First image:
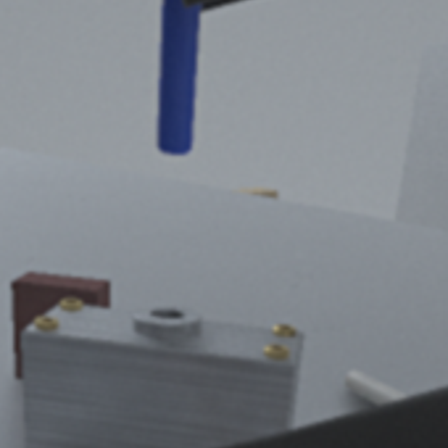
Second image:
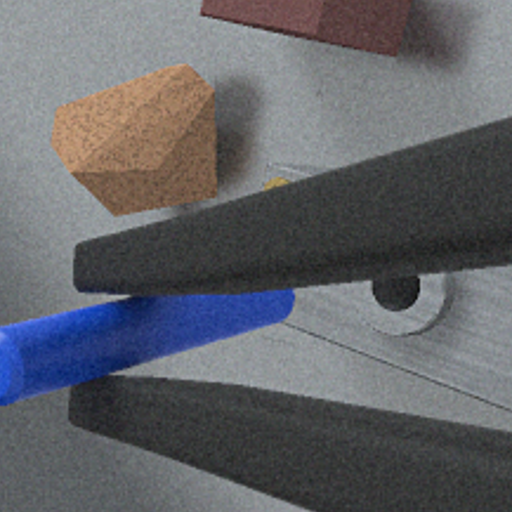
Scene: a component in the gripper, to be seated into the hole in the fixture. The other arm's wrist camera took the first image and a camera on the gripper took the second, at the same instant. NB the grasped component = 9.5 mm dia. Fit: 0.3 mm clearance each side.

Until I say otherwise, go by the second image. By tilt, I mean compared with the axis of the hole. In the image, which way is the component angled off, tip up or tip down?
Tip up
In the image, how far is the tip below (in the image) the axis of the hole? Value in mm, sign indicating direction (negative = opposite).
-0.1
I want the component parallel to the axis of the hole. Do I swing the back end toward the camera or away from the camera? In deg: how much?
toward, 1 degree
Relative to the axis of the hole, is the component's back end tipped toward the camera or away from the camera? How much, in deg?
away, 1 degree
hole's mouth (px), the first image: [167, 314]
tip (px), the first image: [174, 152]
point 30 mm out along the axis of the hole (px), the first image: [172, 204]
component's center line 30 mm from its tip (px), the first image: [180, 21]
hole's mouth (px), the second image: [395, 285]
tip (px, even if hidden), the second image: [272, 294]
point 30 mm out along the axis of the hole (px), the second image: [314, 291]
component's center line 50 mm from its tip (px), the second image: [67, 348]
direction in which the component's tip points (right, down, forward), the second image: [0.66, -0.14, 0.74]
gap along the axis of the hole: 43.1 mm
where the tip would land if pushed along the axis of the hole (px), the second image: [394, 284]
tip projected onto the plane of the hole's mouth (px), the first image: [167, 313]
